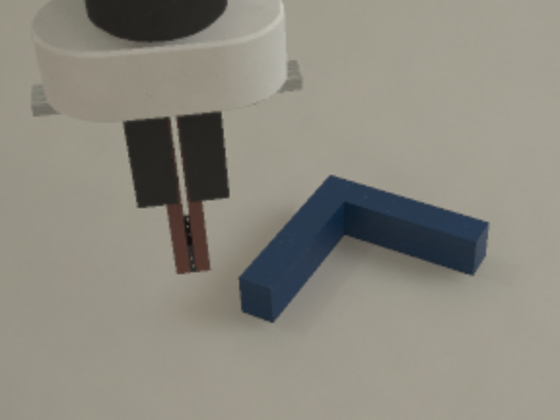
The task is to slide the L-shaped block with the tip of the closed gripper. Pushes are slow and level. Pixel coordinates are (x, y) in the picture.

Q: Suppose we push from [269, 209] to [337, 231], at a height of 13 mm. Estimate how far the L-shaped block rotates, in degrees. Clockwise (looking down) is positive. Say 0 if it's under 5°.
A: 0
